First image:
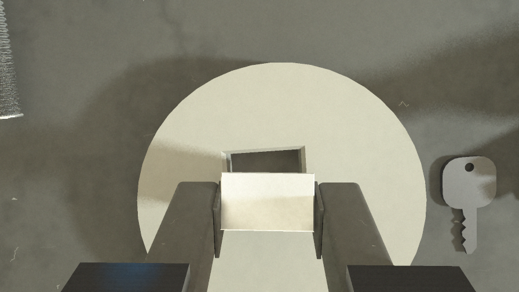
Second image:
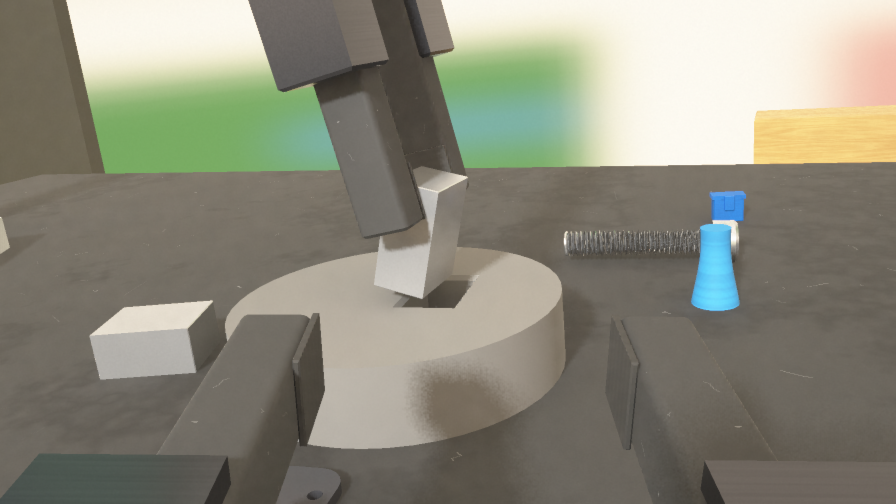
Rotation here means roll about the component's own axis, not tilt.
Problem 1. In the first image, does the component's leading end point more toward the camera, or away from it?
away
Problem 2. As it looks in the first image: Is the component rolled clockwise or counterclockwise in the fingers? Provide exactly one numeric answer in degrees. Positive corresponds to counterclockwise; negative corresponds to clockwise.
0
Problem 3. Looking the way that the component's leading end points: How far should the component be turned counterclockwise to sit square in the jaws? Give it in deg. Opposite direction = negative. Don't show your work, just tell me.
0
